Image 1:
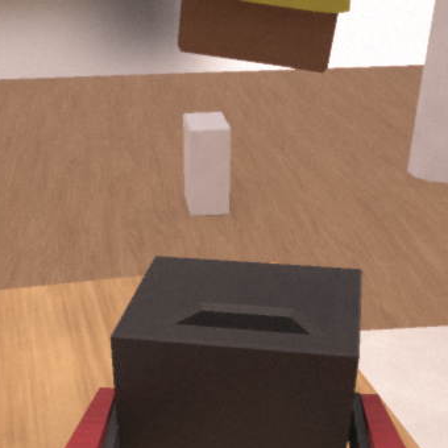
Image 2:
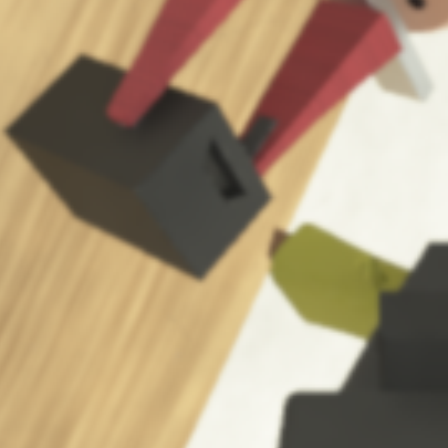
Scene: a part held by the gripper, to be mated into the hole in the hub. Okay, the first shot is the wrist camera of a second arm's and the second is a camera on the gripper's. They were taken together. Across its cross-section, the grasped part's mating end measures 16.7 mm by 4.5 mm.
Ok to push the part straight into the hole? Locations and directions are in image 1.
Not yet. Tilt the part's back end 6.5° left, pivoting on its tip. Shift the part 11.2 mm to the near side. Then push it straight in.
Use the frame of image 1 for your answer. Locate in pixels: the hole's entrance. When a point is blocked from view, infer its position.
[243, 316]
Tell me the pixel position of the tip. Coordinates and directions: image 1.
[253, 58]
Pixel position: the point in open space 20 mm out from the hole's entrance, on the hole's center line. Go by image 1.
[250, 143]
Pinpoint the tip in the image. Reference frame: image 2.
[286, 264]
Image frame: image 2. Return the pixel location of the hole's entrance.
[225, 176]
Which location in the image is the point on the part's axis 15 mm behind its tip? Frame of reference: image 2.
[344, 287]
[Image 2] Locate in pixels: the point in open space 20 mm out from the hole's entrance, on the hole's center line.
[297, 206]
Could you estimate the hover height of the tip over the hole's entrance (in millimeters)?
26.0 mm
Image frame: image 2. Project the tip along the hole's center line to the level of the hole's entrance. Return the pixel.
[192, 220]
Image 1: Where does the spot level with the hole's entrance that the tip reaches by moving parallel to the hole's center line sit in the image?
[244, 278]
